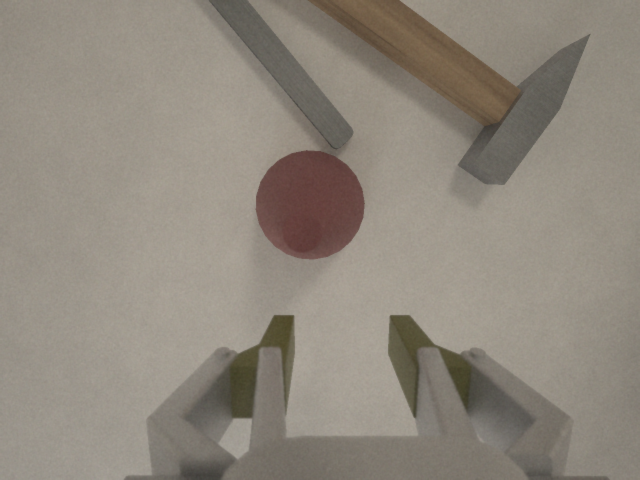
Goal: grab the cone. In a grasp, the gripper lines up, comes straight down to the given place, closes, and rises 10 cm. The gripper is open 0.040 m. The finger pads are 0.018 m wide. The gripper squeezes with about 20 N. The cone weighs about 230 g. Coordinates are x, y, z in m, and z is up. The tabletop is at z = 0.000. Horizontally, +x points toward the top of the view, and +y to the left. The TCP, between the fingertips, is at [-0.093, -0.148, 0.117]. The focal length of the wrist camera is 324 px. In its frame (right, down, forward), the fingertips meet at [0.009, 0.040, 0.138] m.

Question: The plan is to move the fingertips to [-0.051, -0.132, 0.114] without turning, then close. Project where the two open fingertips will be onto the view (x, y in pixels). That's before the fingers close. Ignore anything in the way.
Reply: [253, 237] and [351, 237]

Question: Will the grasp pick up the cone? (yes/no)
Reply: yes

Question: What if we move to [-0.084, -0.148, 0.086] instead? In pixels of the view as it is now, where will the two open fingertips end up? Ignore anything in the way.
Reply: [298, 289] and [376, 289]

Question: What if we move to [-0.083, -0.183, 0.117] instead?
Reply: [378, 312] and [473, 312]

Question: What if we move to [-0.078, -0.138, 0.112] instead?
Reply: [272, 298] and [364, 298]

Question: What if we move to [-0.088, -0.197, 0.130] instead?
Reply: [418, 339] and [521, 339]

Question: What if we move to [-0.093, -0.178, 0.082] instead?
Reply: [355, 303] and [431, 303]

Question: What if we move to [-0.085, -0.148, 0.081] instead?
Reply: [299, 288] and [374, 289]

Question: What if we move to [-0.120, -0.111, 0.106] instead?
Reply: [219, 377] and [303, 377]

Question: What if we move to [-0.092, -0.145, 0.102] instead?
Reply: [289, 317] and [374, 318]
